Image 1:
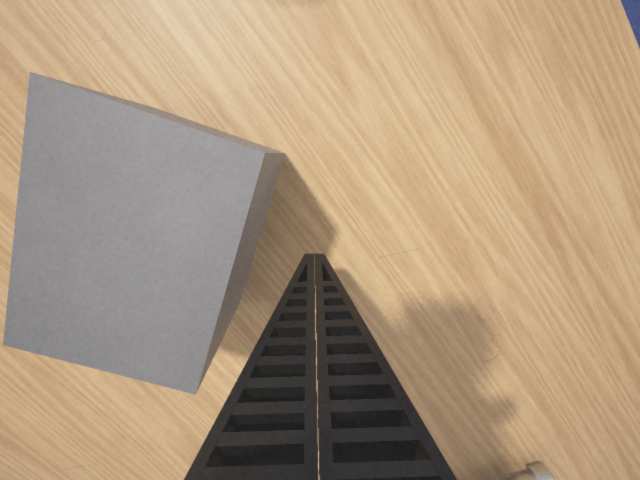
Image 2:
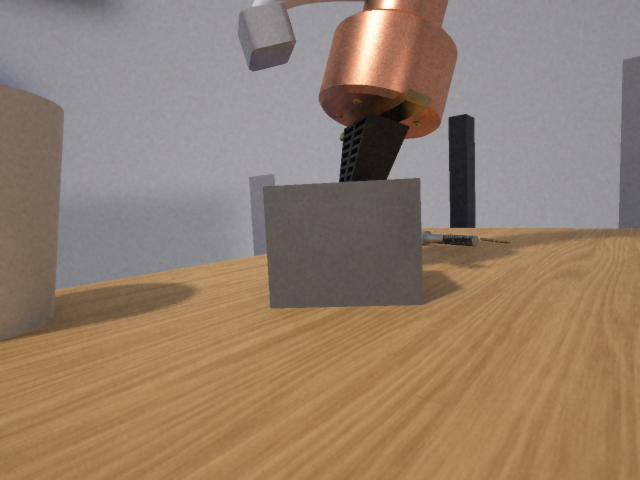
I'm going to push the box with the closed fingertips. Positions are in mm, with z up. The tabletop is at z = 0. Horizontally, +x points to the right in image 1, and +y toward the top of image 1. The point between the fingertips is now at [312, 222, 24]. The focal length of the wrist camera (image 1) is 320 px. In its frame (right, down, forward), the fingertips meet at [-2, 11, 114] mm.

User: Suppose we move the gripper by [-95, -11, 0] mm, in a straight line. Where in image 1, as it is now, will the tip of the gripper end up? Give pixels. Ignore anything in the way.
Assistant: [50, 302]

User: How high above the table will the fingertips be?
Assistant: 24 mm

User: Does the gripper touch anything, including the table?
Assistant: Yes.

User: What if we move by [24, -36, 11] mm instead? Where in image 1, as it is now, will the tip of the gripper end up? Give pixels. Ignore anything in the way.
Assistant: [383, 377]

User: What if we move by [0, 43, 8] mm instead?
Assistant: [314, 144]

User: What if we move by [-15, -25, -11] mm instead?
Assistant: [277, 320]

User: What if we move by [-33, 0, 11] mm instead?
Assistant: [212, 285]

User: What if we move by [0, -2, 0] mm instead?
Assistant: [314, 278]

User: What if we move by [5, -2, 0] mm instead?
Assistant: [329, 276]
